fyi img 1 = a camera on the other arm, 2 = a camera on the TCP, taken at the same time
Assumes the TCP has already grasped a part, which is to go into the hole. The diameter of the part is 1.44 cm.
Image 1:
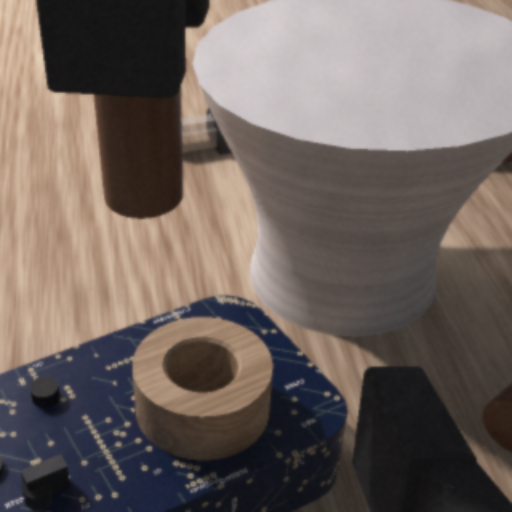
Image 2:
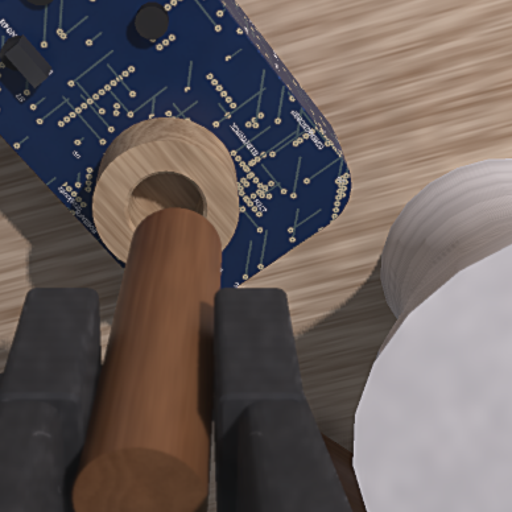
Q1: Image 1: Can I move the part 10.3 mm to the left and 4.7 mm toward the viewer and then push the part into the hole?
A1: Not yet. That move goes the wrong way. Tilt the part's rear end 3 deg away from the viewer, pivoting on its tip. Shift the part 10.3 mm to the right and 4.7 mm toward the viewer. Then guide it straight in.
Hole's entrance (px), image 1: (202, 363)
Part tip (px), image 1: (143, 194)
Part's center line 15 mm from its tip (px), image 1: (139, 121)
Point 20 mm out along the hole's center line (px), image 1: (201, 289)
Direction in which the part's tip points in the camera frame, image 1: [0.05, 0.71, 0.70]
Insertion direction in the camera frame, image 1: [0.05, 0.74, 0.67]
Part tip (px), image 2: (176, 249)
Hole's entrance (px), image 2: (165, 209)
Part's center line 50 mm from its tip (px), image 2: (147, 449)
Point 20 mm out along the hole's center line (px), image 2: (163, 256)
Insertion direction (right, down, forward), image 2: [0.00, -0.44, 0.90]
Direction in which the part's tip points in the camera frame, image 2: [0.05, -0.44, 0.90]
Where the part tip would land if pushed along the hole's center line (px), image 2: (178, 157)
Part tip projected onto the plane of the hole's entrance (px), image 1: (152, 349)
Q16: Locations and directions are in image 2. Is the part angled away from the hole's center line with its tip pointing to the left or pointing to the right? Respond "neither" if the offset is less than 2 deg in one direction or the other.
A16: Right
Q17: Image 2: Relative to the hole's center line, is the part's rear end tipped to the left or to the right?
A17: Left
